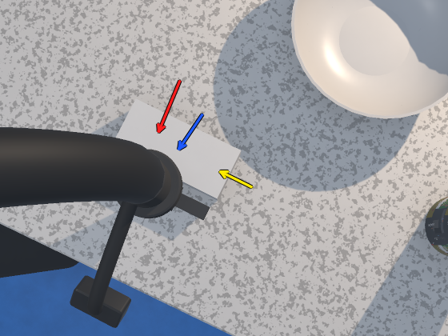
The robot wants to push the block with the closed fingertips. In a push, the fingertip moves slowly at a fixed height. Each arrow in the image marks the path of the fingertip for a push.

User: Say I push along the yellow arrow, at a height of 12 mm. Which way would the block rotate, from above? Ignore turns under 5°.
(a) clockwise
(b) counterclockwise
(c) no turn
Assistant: c
